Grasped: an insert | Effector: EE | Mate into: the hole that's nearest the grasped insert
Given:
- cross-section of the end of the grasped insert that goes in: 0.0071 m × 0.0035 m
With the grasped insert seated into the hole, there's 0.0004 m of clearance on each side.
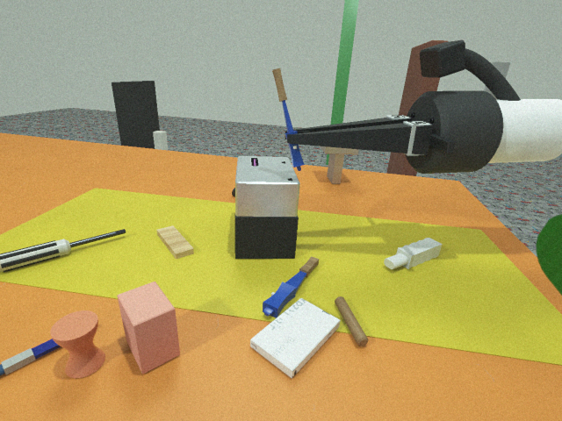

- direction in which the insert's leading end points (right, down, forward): [0.24, 0.93, 0.28]
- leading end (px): x=299, y=170
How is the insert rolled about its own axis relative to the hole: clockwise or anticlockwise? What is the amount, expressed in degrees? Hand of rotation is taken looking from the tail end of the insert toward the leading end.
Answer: Unclear from this view: somewhere between 41° clockwise and 20° anticlockwise. I'd look again from closer, or from another side.
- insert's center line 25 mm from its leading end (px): x=293, y=144
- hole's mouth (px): x=290, y=179
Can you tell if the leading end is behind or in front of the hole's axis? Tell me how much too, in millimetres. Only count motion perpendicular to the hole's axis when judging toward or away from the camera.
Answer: Unclear from this view: probably between 8.0 mm in front and 5.0 mm behind. I'd look again from closer, or from another side.
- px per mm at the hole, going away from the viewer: 0.3
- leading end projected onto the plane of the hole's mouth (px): x=298, y=179
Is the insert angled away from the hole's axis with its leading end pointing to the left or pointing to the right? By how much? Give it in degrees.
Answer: 17° right
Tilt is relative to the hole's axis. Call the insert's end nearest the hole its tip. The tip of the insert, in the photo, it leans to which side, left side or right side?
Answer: right
